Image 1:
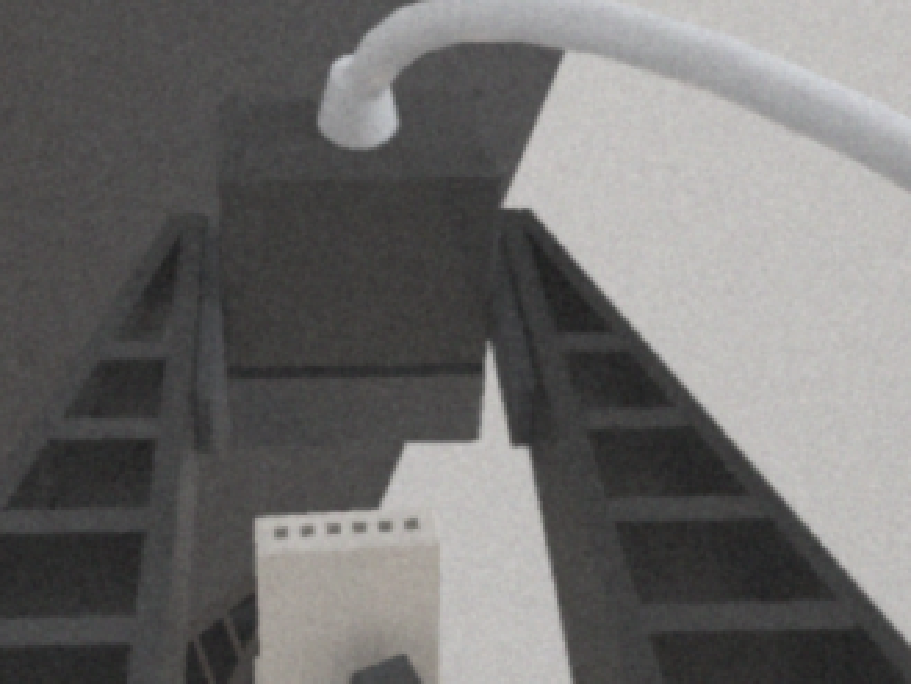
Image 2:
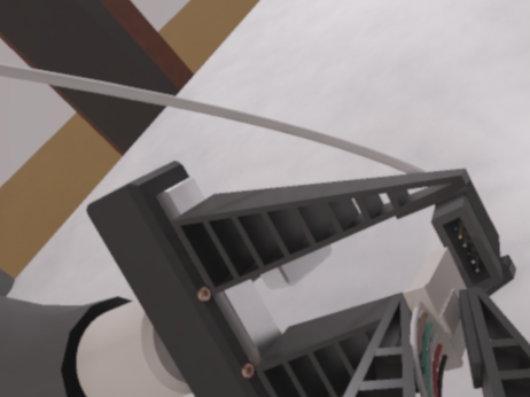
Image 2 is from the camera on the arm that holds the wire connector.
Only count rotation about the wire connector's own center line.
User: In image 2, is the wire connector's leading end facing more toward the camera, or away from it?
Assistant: away

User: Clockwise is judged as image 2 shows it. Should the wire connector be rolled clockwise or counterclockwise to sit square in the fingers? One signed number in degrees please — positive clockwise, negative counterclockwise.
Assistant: 21.7

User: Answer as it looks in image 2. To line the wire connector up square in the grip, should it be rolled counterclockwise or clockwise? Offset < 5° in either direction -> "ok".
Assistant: clockwise
